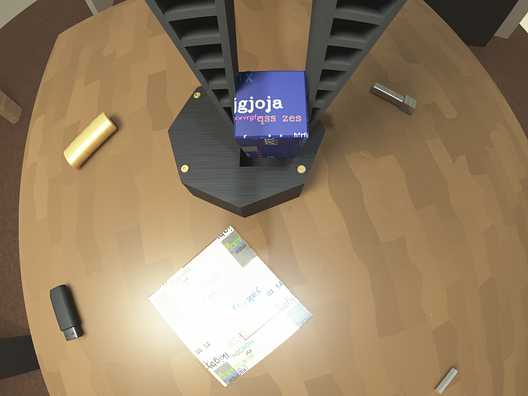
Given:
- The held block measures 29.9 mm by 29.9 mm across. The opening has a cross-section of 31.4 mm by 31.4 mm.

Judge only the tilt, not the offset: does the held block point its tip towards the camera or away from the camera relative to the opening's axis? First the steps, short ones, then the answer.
If it were straight, the held block would be seen about 31° from end-on
It's seen about 13° from end-on
Its tail end leans 31 - 13 = 18° towards the camera, so its tip points away from the camera
=> Away
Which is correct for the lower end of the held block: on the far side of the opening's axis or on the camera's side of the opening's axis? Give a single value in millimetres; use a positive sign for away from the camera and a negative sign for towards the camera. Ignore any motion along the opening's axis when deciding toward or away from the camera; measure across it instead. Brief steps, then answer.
Tip at (271, 134), opening at (263, 145)
Gap along the axis ≈ 13.4 mm
Pushed straight in, it lands at (271, 144)
Its miss has a component of 1.3 px away from the camera
Scale that way ≈ 1.28 px/mm
Offset = 1.3 / 1.28 = 1.0 mm
=> +1.0
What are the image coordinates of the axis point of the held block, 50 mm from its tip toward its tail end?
(271, 110)
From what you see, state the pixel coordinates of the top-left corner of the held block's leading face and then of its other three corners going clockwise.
(249, 114), (293, 113), (294, 156), (249, 156)
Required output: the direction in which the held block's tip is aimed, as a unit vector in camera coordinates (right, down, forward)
[0.04, -0.03, 1.00]
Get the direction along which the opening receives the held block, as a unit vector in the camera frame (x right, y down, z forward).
[0.01, 0.29, 0.96]
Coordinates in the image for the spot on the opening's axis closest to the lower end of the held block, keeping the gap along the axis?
(263, 135)
